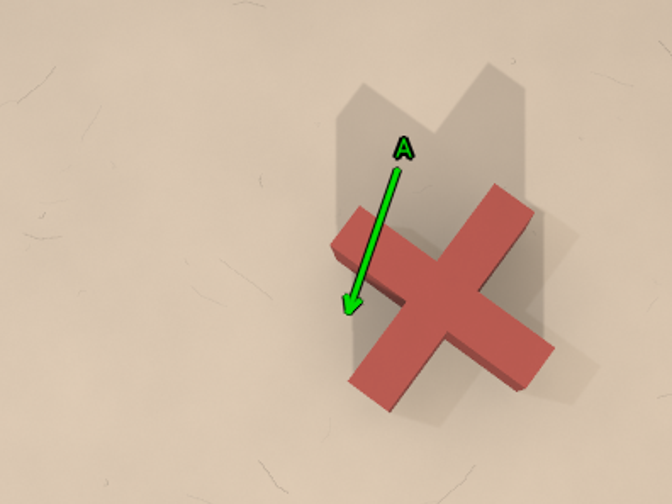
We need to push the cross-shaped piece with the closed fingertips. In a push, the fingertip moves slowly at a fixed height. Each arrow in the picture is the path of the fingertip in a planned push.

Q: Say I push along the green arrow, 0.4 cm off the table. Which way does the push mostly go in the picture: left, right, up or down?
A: down

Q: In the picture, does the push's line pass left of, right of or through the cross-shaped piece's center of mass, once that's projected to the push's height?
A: Left of it

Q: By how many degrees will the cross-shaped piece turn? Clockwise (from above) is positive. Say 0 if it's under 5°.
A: -47
